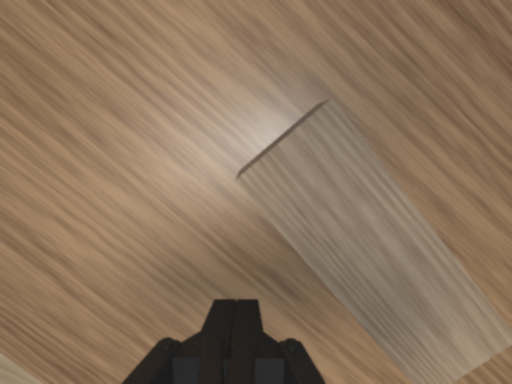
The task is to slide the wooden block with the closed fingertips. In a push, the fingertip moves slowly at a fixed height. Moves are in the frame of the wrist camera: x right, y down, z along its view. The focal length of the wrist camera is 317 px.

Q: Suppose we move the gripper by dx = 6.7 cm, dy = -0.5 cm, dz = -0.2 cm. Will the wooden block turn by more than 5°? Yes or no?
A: Yes
